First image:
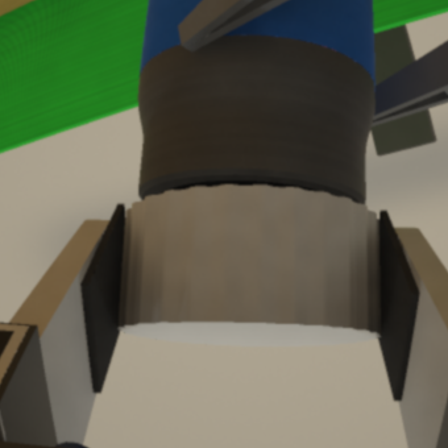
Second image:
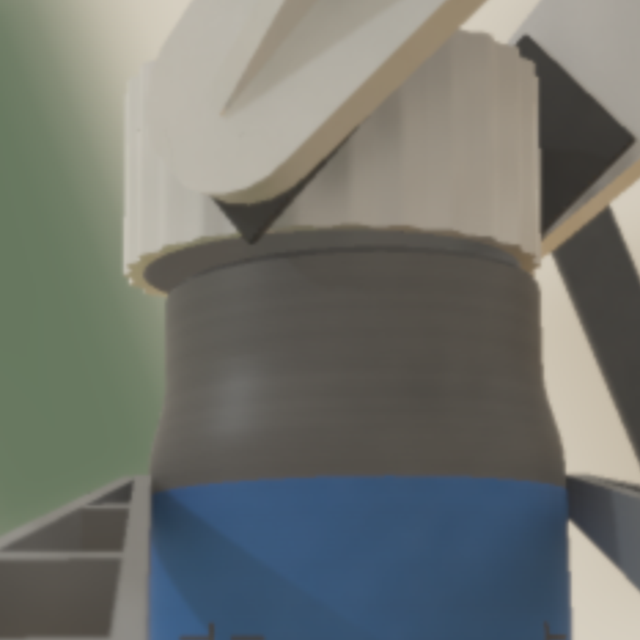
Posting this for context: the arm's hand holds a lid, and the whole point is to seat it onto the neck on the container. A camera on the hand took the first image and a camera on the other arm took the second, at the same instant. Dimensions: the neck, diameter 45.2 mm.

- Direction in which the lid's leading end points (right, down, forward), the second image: [-0.01, 1.00, -0.08]

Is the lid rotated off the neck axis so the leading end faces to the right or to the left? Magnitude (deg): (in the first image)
1.2 deg left
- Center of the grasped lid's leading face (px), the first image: (251,223)

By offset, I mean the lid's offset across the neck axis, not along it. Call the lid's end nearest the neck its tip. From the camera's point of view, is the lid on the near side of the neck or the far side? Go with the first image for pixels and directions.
The far side.

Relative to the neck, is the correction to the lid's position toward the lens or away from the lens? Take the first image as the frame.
Toward the lens
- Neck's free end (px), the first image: (251,206)
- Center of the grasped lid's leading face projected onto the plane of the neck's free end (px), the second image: (328,296)
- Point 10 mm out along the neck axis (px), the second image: (347,214)

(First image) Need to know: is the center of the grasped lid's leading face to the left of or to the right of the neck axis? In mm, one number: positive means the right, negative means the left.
0

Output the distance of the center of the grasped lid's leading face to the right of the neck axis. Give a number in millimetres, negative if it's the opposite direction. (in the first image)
0

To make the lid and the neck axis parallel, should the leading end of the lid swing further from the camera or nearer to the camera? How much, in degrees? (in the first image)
1.7 deg nearer

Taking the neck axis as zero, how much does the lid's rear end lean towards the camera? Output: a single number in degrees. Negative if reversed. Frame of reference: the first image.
1.7
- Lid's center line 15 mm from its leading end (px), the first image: (250,296)
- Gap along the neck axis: 3 mm
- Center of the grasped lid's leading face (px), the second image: (328,275)
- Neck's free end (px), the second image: (349,293)
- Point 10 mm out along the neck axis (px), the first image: (249,256)
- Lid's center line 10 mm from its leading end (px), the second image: (328,196)
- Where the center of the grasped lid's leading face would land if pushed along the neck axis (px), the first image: (252,210)

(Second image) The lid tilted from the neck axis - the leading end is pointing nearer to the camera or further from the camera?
Further

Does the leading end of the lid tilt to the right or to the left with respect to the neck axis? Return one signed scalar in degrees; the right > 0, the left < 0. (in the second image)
-0.9
